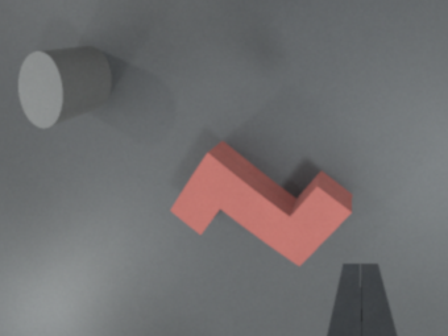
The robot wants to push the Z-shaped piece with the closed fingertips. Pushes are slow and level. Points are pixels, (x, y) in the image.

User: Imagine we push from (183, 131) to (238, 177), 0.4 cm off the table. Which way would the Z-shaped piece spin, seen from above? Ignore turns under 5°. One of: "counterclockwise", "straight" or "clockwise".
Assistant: straight
